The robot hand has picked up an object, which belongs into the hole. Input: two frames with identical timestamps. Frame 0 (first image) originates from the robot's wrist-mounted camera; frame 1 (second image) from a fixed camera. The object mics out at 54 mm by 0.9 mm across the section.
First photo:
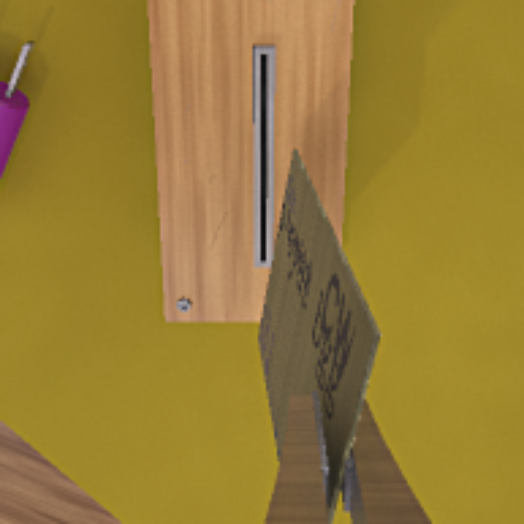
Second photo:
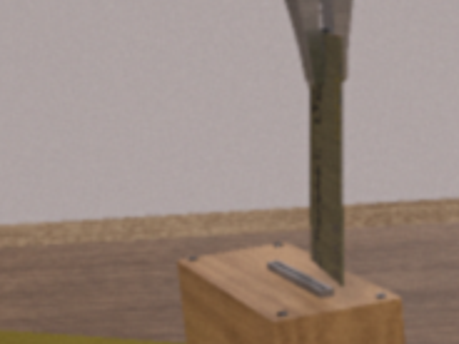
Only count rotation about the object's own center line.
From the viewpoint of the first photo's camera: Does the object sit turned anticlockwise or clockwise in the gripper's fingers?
clockwise
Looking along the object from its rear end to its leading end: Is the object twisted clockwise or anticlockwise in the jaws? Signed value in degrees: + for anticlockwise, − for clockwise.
-9
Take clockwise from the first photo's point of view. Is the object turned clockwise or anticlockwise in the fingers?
clockwise
